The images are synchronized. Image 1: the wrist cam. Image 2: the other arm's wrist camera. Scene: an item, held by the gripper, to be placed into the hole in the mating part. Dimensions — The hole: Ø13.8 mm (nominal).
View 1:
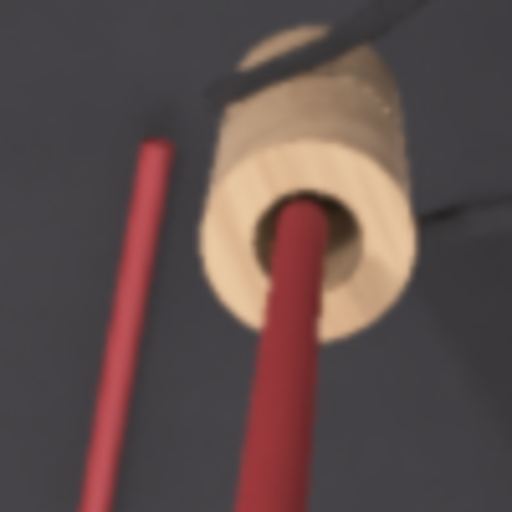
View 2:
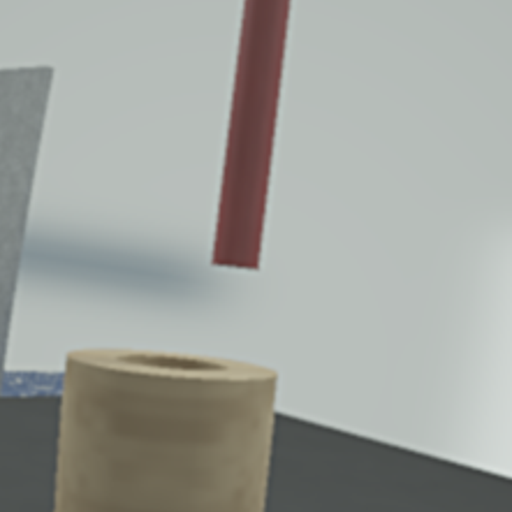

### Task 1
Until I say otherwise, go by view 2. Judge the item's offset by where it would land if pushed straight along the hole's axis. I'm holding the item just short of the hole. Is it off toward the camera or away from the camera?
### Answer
It's off toward the camera.
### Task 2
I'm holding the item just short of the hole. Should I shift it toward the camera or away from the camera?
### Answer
I should shift it away from the camera.
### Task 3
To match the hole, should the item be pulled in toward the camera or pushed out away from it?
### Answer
Pushed out
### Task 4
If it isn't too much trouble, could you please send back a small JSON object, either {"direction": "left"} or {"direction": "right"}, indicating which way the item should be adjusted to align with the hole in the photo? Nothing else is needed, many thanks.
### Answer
{"direction": "left"}
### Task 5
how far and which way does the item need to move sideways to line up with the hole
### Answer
6.5 mm left
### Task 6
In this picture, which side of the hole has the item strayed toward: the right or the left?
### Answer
It has strayed toward the right.
